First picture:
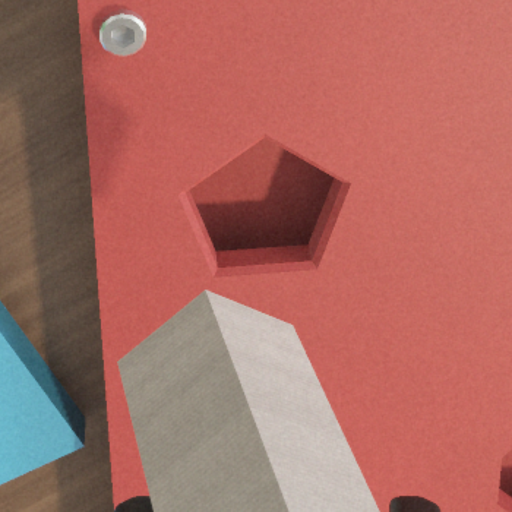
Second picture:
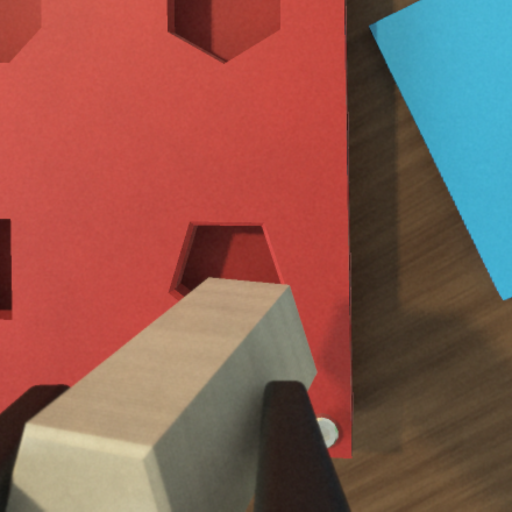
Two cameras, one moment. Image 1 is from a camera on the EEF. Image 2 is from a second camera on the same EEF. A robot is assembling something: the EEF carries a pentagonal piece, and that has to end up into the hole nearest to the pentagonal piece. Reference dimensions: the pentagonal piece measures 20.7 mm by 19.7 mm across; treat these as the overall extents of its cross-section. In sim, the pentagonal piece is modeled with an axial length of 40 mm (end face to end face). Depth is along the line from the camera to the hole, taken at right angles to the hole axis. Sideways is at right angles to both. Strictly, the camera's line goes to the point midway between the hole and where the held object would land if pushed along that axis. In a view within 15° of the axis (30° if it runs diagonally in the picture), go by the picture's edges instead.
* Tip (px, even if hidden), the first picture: (206, 362)
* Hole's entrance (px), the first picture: (265, 213)
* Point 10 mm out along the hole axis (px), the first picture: (273, 257)
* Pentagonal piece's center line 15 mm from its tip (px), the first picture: (239, 459)
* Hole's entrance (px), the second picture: (227, 274)
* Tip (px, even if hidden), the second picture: (251, 338)
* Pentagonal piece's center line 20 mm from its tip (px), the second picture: (190, 411)
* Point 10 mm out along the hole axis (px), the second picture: (215, 293)
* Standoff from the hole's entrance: 28.1 mm
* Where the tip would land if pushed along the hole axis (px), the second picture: (277, 274)
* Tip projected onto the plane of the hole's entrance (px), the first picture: (194, 219)
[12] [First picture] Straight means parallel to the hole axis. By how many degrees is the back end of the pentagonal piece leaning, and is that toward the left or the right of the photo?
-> 10°, toward the right.
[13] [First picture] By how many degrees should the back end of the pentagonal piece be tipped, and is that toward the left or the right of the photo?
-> 10°, toward the left.
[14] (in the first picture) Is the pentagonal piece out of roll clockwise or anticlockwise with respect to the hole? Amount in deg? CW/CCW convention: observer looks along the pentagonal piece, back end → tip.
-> 0 deg
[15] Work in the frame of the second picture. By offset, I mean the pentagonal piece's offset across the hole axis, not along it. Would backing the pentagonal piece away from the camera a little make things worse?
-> No
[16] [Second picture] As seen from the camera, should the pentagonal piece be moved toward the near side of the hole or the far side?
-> far
